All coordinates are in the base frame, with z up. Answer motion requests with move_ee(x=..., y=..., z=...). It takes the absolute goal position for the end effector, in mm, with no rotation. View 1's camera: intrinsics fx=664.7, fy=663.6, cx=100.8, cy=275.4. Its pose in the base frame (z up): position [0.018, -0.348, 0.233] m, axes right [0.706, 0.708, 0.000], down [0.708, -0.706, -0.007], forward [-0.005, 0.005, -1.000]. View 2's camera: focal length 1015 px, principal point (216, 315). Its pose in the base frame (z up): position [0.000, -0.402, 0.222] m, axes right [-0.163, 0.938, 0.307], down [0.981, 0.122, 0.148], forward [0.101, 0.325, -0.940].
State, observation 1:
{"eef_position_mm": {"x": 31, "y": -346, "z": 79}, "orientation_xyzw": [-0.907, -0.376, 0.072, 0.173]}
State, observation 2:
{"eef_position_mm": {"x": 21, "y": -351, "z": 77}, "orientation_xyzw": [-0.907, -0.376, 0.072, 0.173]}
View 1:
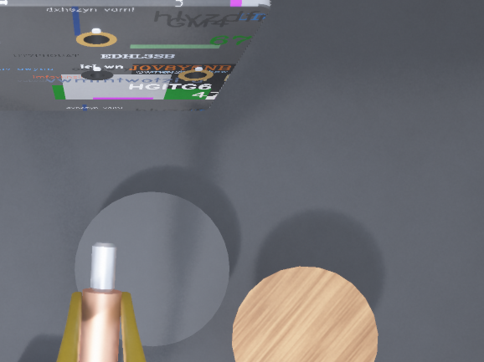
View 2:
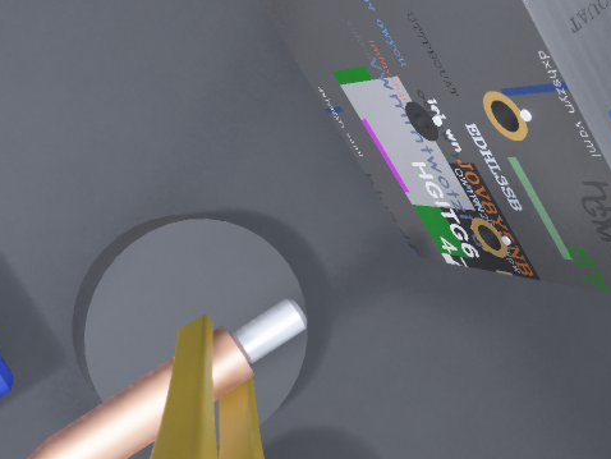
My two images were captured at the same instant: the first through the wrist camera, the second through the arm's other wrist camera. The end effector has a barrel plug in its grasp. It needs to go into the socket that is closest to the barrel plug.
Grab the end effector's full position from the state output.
{"x": 21, "y": -351, "z": 77}

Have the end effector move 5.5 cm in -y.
move_ee(x=21, y=-406, z=77)
